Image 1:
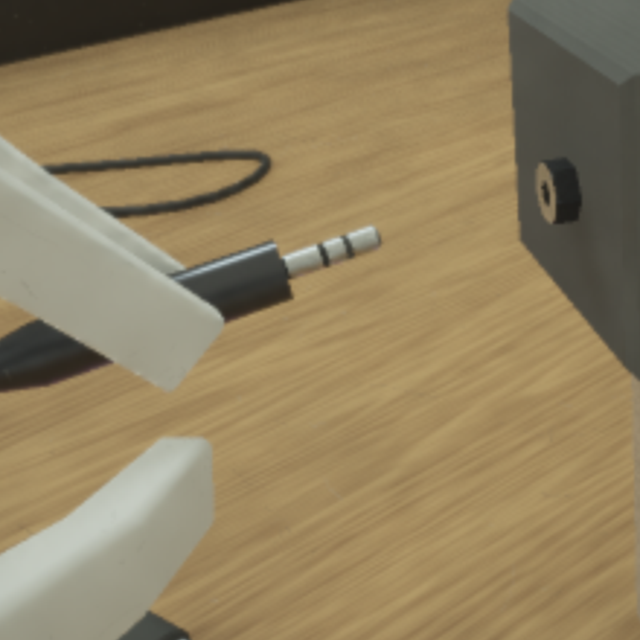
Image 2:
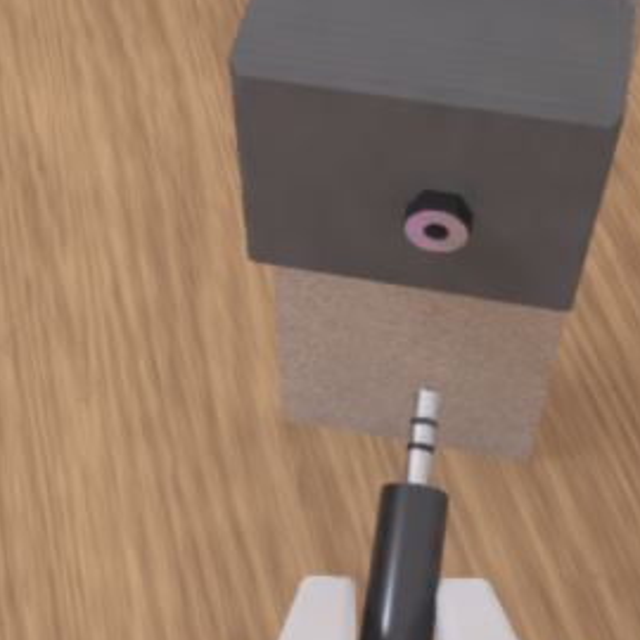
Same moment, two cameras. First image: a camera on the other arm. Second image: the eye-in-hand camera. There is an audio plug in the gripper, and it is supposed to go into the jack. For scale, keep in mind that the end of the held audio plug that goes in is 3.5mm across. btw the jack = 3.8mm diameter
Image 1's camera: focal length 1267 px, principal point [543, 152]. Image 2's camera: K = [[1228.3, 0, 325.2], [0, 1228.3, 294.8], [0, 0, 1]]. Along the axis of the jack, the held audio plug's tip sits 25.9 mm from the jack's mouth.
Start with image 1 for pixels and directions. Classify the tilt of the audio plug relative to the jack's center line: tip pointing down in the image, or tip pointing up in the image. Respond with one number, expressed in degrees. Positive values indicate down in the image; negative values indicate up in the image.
-10

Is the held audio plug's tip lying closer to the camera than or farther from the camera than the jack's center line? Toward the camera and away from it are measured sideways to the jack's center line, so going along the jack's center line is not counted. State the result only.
Closer

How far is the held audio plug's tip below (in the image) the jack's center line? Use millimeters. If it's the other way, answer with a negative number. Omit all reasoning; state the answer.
+2.3

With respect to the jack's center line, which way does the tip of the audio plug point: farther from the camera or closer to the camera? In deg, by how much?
Closer, 1 degree

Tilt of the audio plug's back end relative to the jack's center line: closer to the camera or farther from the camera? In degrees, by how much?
Farther, 1 degree
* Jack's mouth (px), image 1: [546, 193]
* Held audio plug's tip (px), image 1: [379, 236]
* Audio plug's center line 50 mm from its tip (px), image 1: [16, 362]
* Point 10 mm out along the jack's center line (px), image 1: [481, 203]
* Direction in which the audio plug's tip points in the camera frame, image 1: [0.91, -0.31, 0.27]
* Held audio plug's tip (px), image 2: [427, 391]
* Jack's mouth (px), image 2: [436, 231]
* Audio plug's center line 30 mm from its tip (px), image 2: [398, 620]
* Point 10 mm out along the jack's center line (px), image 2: [425, 287]
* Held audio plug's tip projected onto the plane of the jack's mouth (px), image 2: [455, 240]
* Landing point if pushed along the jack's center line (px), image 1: [552, 207]
